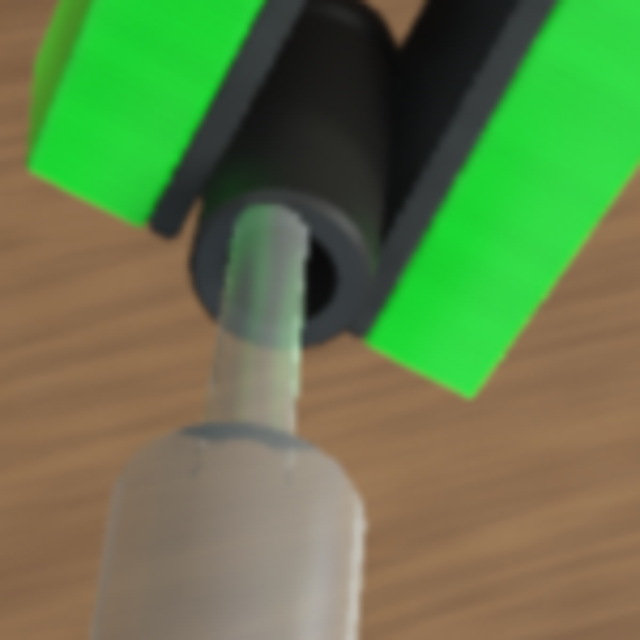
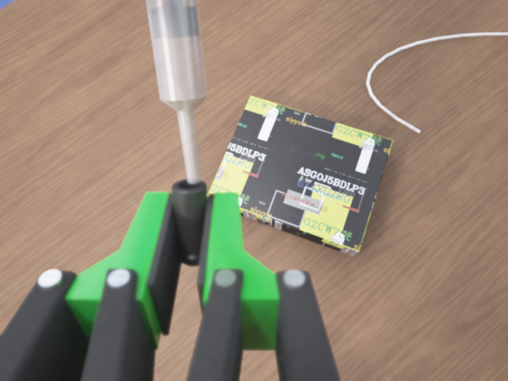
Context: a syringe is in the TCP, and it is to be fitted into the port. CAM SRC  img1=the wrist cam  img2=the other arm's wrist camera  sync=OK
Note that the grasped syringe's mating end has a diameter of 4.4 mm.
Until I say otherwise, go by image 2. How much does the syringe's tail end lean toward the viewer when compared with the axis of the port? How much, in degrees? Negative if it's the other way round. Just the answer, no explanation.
-5

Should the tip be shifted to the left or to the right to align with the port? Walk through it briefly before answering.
Tip at [194, 181], port at [189, 184]
Gap along the axis ≈ 2.5 mm
Pushed straight in, it lands at [195, 189]
Its miss has a component of 5.6 px to the right
Scale that way ≈ 3.74 px/mm
Offset = 5.6 / 3.74 = 1.5 mm
Answer: Left

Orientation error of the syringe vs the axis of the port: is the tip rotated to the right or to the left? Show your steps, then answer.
Tip at [194, 181]
30 mm back along its center line: [179, 61]
If it were straight, that would be at [186, 61]
The difference has a component of 6.5 px to the left
At about 4.32 px/mm, that's 6.5 / 4.32 = 1.5 mm
Its tail end leans asin(1.5 / 30) = 3° that way, so its tip points to the right
Answer: Right

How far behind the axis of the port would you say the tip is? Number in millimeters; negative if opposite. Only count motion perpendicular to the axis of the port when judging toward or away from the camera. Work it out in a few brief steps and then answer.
Image 2: tip at [194, 181], port at [189, 184]
Image 1: tip at [270, 232], port at [280, 275]
Let g be the gap along the axis, d the offset away from image 2's camera, and s the offset to the right in image 2
s ≈ 1.5 mm
In image 2 it looks 0.8 mm out along the axis: 0.92 g + 0.39 d = 0.8
In image 1 it looks -2.0 mm out along the axis: 0.53 g + 0.84 d - 0.14 s = -2.0
Solving: g = 2.4 mm, d = -3.7 mm
Answer: -3.7
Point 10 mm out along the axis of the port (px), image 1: [262, 383]
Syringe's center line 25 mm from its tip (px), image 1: [231, 569]
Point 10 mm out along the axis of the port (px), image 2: [186, 150]
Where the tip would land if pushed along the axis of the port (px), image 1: [274, 207]

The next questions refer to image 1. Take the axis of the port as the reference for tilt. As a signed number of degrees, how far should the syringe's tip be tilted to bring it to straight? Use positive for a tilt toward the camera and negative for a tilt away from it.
-5°

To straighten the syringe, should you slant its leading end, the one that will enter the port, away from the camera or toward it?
away

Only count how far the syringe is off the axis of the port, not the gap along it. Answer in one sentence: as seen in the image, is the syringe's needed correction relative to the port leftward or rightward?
Its needed correction is rightward.

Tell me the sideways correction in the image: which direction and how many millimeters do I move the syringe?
Right, 0.9 mm
